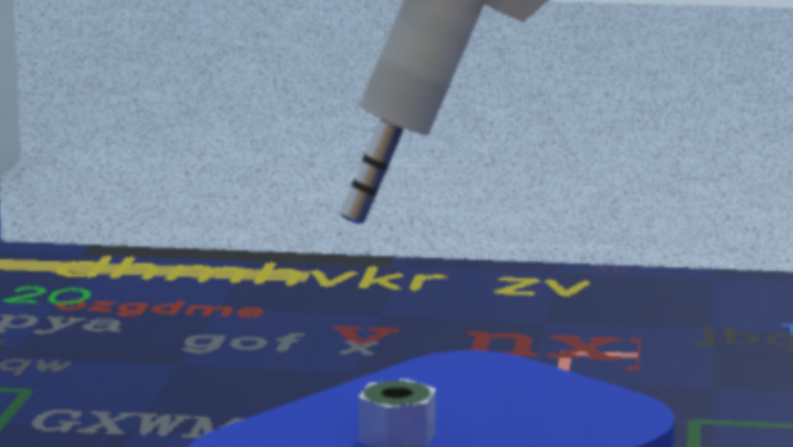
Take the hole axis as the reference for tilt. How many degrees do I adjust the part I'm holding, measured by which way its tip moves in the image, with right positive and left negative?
23°

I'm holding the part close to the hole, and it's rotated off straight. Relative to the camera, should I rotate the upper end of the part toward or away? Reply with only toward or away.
toward

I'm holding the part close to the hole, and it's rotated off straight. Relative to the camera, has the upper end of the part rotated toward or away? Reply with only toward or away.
away

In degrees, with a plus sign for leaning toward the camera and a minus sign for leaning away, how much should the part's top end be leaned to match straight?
+8°

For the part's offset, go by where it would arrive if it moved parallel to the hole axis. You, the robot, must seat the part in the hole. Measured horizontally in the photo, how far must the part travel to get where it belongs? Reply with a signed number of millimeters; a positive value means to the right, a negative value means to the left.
+6 mm

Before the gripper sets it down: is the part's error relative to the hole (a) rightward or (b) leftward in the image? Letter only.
b

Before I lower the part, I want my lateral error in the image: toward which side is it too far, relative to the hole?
The left.

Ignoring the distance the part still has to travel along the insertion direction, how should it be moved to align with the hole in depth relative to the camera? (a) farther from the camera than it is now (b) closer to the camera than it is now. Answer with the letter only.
b

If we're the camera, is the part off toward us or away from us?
away from us

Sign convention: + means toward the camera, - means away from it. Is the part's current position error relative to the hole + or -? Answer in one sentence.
The error is -.
